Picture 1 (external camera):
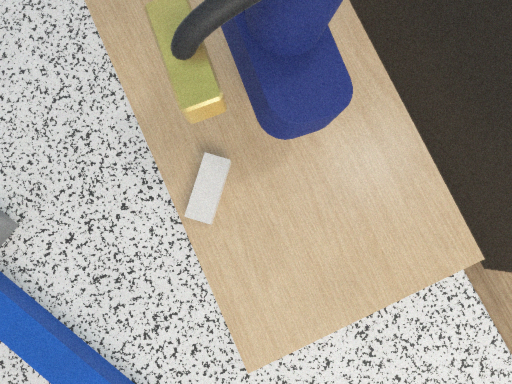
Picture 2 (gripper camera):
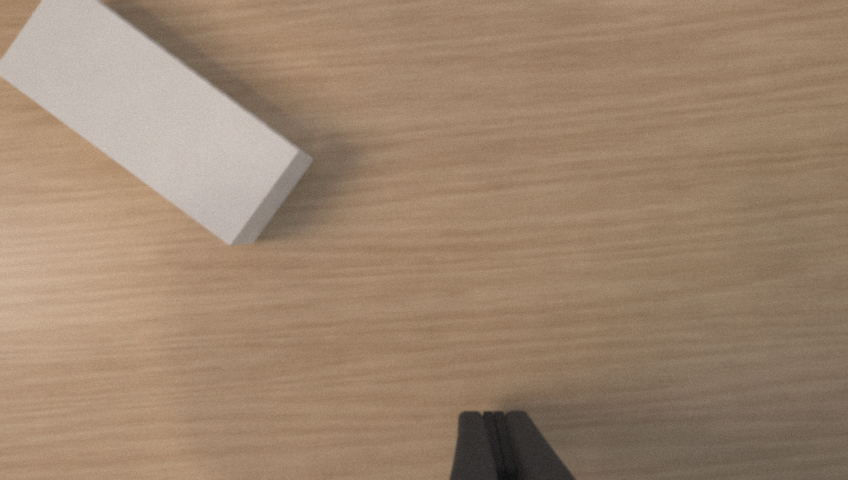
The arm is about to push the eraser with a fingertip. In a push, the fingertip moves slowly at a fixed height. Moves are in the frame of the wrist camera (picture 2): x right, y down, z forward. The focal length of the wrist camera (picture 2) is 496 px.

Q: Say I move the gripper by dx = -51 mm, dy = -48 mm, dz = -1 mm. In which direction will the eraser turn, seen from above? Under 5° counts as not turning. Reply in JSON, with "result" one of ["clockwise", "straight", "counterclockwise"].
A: {"result": "straight"}
